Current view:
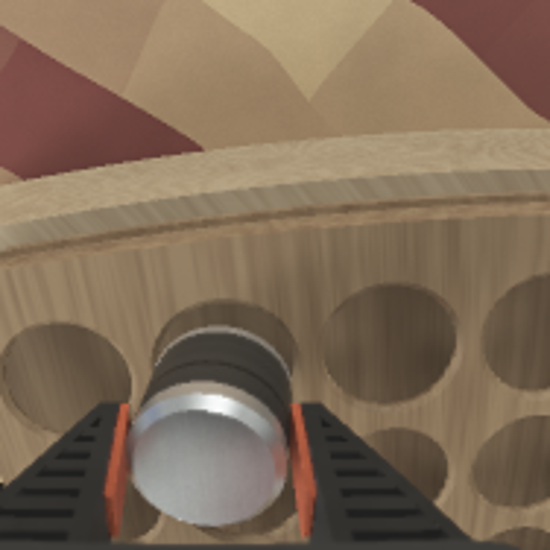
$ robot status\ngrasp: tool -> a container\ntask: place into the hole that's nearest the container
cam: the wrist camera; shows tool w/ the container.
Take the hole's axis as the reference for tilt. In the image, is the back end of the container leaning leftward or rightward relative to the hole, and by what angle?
Leftward, 5°
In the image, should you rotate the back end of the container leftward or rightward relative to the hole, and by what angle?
Rightward, 5°
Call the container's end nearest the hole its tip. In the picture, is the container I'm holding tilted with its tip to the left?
No
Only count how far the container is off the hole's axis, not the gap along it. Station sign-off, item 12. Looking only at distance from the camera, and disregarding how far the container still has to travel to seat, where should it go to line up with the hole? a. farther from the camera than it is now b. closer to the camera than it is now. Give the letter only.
a
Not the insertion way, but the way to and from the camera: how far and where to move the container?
1.9 mm farther from the camera
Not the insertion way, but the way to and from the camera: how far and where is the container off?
1.9 mm too close to the camera
